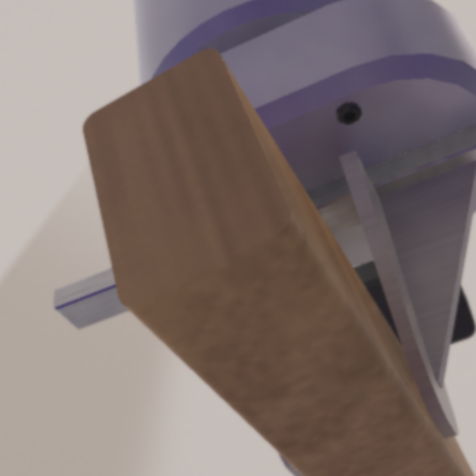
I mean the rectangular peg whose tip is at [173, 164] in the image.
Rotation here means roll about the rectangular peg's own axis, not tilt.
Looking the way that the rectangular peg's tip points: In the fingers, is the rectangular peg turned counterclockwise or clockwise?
Clockwise
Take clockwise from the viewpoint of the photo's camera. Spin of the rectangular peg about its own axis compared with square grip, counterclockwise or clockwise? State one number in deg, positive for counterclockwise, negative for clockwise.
8.1
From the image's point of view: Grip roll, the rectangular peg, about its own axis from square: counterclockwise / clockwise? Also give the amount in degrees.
Counterclockwise, 8.1 degrees
